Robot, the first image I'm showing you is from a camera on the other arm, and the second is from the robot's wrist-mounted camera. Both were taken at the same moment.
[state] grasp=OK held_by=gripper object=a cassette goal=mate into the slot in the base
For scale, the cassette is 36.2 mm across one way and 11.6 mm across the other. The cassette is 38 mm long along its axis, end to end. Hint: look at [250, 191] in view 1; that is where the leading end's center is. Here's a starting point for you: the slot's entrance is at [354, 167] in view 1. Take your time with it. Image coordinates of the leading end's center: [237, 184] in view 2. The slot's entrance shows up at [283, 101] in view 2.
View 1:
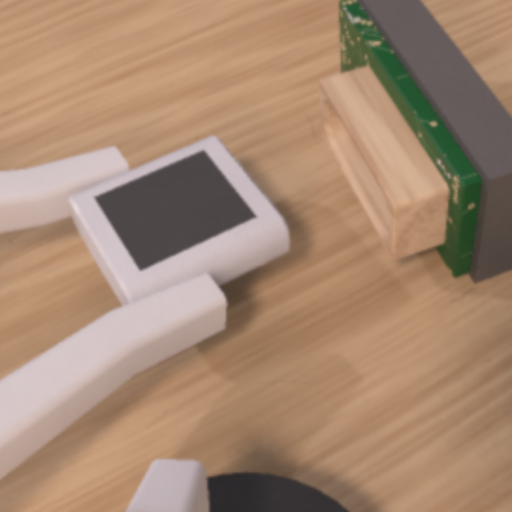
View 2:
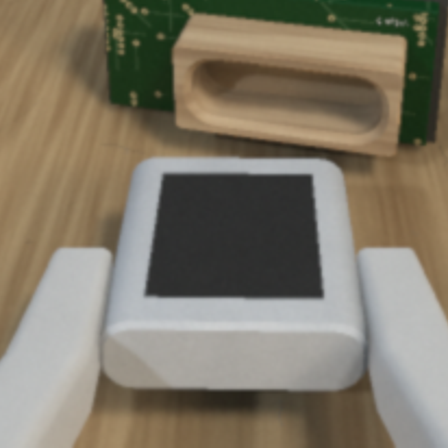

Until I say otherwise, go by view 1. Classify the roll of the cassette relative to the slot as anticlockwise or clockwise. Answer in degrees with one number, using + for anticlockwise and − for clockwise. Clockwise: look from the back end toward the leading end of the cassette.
0
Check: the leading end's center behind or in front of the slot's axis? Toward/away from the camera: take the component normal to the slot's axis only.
behind
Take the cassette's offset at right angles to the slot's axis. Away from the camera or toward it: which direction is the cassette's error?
Away from the camera.
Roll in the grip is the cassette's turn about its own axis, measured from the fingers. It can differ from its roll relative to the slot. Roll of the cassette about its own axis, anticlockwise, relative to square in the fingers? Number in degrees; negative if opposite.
0
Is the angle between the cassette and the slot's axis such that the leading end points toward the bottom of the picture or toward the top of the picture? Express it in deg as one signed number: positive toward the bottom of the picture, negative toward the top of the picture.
-7
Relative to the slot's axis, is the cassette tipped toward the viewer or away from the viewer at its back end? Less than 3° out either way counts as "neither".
toward
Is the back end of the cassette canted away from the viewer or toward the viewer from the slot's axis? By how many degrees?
10° toward
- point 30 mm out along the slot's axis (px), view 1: [230, 206]
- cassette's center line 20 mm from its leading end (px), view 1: [172, 226]
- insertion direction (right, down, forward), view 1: [0.92, -0.28, 0.28]
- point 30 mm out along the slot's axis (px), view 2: [251, 204]
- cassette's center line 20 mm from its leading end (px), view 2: [235, 265]
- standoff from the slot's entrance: 24.1 mm
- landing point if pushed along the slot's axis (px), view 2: [265, 104]
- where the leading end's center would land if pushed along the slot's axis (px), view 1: [348, 160]
